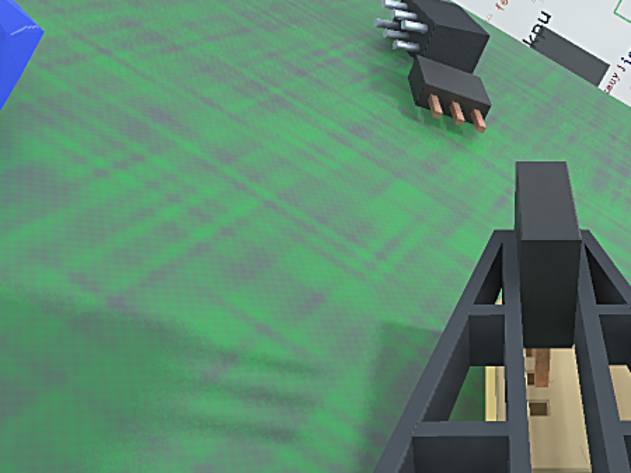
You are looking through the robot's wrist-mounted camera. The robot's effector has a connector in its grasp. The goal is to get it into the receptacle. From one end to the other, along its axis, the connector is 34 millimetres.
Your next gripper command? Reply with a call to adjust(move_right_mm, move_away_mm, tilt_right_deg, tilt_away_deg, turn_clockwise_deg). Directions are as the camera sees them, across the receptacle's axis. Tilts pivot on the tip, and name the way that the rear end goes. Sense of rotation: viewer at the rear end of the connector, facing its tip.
adjust(-0.3, -0.2, 0, 0, 0)
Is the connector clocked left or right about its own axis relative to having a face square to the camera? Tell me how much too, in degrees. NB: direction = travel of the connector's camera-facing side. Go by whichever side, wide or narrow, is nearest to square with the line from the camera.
right, 5°
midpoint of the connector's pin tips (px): (538, 352)
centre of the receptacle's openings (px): (535, 377)
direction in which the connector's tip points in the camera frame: [0.00, 0.82, 0.58]
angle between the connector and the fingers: 90°
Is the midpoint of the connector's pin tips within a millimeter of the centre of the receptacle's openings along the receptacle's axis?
no
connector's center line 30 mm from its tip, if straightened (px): (545, 214)
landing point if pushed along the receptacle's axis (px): (537, 376)
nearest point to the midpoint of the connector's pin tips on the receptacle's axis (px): (537, 353)
